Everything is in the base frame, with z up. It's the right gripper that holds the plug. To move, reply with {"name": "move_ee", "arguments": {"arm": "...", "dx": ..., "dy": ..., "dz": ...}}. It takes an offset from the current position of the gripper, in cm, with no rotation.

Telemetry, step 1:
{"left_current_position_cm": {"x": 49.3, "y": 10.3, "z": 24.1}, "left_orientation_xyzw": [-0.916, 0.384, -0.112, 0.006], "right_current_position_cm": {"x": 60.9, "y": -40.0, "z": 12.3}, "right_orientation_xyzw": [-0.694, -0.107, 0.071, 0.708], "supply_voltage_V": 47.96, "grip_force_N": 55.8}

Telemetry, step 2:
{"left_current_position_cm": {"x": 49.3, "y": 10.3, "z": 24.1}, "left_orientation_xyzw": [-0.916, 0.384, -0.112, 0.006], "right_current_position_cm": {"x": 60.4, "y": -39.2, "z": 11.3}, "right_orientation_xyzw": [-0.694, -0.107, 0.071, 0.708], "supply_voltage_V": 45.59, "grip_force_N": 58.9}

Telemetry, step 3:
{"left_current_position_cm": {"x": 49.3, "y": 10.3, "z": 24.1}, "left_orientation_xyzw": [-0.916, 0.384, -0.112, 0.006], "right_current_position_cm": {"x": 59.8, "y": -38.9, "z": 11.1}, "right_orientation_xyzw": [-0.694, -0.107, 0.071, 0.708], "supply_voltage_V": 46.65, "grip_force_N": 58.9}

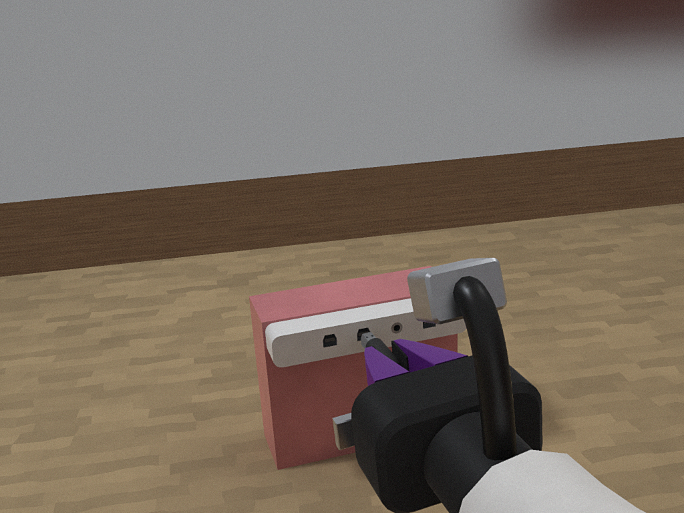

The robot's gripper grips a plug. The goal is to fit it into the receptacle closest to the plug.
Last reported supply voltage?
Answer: 46.65 V
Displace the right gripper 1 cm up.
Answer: {"name": "move_ee", "arguments": {"arm": "right", "dx": 0.0, "dy": 0.0, "dz": 1.0}}
